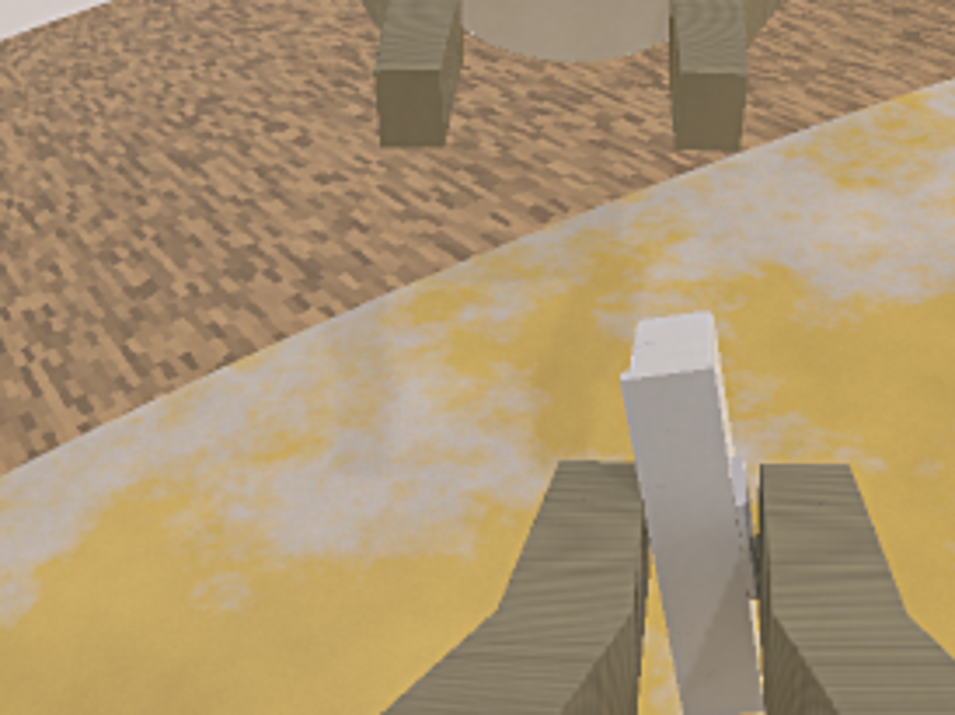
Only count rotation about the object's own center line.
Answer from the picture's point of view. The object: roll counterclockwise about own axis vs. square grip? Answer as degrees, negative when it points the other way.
9
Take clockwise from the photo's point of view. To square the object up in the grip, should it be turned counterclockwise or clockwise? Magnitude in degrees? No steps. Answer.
Clockwise, 9 degrees
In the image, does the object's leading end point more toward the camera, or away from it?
Away
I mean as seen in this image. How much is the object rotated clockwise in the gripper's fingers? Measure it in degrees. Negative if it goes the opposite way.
-9
